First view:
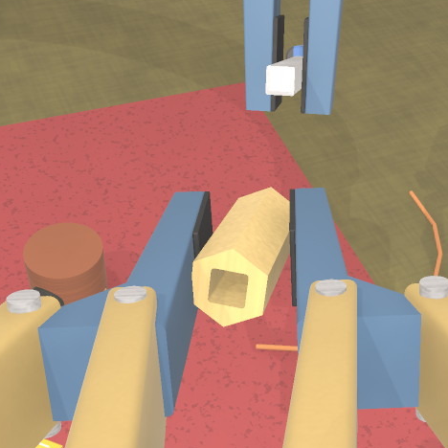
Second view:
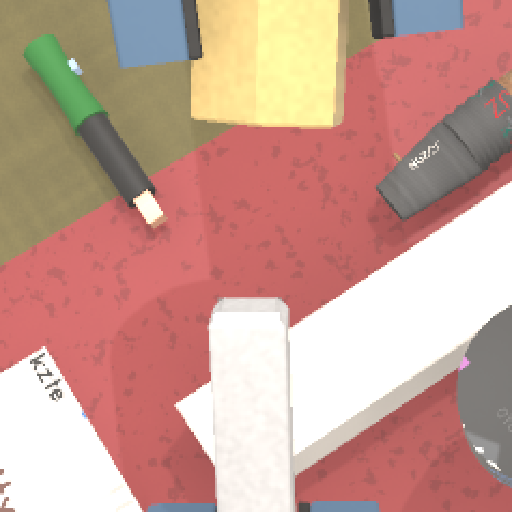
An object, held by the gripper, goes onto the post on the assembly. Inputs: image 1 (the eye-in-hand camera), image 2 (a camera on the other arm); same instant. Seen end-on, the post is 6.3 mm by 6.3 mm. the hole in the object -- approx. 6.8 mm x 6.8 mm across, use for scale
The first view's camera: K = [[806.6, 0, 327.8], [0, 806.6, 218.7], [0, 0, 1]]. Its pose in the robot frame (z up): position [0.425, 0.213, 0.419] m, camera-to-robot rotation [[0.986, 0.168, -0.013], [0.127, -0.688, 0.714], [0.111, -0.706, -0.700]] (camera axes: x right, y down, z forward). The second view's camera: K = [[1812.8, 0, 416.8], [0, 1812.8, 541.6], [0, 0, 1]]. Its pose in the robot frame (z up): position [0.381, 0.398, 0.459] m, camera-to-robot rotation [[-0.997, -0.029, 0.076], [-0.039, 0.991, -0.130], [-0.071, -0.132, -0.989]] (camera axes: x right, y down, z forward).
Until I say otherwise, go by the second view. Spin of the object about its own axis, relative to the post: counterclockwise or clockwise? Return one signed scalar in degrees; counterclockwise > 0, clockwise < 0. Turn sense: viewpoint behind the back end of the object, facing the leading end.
-6
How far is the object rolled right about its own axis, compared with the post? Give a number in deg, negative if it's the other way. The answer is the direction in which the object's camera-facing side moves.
-6
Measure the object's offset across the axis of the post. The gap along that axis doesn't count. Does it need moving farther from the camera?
No.
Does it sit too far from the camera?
Yes.
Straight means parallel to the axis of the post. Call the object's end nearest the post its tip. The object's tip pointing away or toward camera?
toward
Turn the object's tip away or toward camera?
away
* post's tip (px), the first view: (279,81)
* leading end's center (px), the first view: (266,219)
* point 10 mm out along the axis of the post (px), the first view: (274,84)
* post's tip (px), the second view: (248,305)
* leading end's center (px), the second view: (268,121)
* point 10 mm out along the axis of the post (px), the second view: (243,184)
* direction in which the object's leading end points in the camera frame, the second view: [-0.06, 0.96, 0.28]
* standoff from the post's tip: 10 mm
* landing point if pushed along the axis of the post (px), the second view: (272,222)
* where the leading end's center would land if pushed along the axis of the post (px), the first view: (272,210)
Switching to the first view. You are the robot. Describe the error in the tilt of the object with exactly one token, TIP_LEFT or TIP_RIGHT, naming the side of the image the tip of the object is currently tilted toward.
TIP_RIGHT
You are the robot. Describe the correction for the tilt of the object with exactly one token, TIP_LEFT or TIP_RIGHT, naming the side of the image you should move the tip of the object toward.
TIP_LEFT
